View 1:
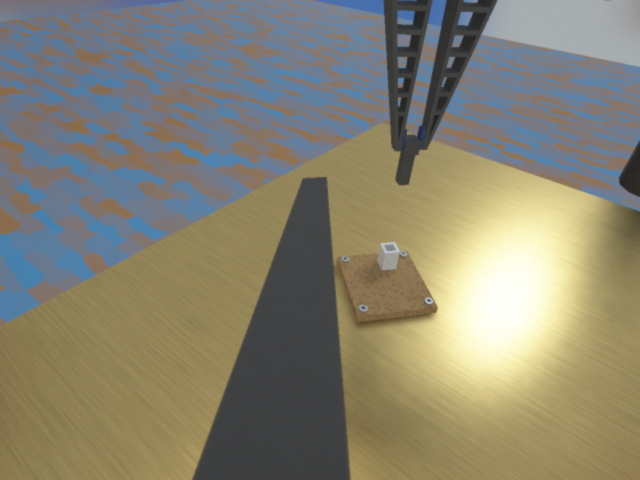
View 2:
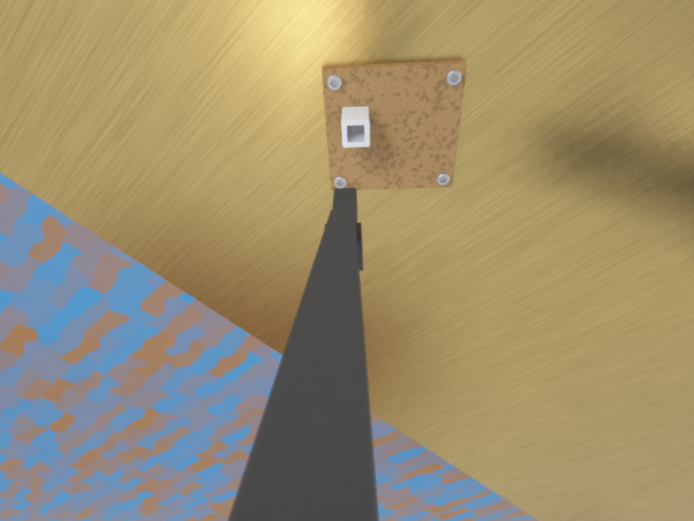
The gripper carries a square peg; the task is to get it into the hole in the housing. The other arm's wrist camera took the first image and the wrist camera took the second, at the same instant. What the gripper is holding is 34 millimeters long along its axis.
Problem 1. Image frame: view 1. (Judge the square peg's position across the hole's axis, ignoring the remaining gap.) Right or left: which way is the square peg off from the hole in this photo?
It's off to the left.
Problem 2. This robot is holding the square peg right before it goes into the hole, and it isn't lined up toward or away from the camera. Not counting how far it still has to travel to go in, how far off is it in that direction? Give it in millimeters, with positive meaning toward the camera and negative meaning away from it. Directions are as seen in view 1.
-2.8 mm
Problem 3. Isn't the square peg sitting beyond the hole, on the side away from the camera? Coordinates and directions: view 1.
Yes
